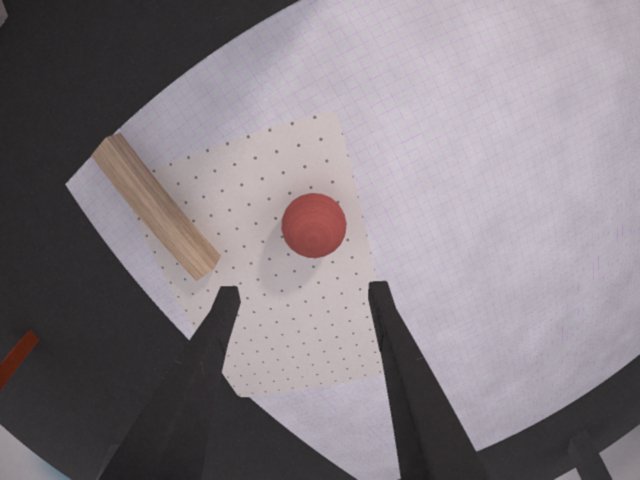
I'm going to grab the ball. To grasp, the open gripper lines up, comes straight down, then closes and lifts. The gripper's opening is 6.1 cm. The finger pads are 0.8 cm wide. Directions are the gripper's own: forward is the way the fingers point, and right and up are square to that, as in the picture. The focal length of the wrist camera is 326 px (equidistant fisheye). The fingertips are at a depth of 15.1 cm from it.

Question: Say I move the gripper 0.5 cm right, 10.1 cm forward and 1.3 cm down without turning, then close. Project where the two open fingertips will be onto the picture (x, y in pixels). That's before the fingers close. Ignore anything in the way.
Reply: [275, 230] and [355, 227]

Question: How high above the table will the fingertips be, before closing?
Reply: 2.9 cm

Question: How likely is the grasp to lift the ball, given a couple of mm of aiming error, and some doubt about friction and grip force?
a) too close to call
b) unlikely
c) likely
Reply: c

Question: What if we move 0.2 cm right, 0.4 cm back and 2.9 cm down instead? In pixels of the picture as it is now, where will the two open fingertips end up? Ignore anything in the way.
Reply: [252, 343] and [370, 340]

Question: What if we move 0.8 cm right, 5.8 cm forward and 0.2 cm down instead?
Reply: [270, 243] and [367, 239]
